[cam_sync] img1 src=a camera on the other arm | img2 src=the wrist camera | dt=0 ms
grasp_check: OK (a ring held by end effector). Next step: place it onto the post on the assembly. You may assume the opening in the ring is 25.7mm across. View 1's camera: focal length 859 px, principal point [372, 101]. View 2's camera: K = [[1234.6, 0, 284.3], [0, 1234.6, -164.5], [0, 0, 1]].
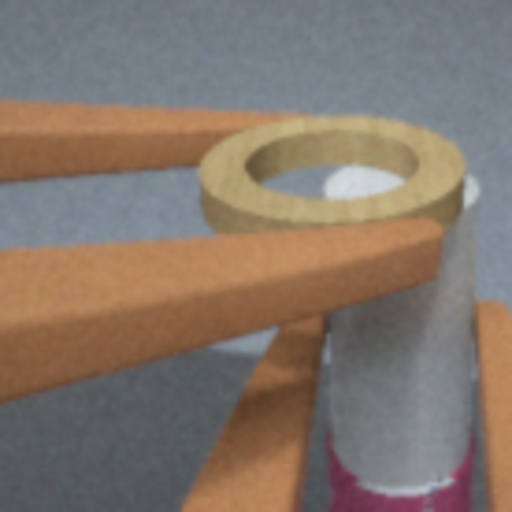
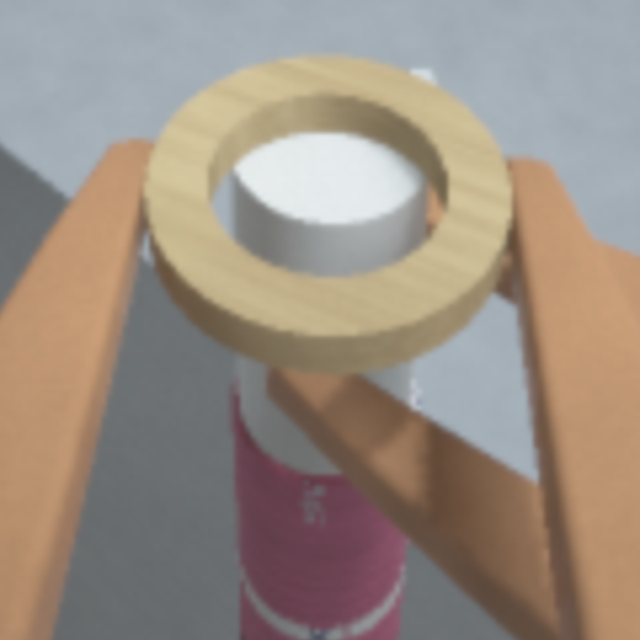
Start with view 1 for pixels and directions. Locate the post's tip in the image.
[401, 187]
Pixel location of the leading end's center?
[333, 198]
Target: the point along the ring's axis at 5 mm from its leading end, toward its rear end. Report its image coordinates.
[333, 168]
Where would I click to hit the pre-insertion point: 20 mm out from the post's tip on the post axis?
[402, 63]
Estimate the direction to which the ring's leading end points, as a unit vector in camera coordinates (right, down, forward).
[0.00, 0.95, 0.33]
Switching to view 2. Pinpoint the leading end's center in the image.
[326, 217]
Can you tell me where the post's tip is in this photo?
[331, 143]
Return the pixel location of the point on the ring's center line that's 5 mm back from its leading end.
[327, 185]
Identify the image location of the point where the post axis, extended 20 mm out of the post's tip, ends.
[334, 10]
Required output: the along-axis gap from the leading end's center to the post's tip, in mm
0.2
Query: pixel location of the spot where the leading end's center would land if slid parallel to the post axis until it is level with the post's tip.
[326, 219]
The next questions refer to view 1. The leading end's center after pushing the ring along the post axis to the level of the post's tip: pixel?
[333, 200]
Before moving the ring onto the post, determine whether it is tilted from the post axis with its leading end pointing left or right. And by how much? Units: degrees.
0 deg
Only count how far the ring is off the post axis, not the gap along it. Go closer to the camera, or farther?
Farther.
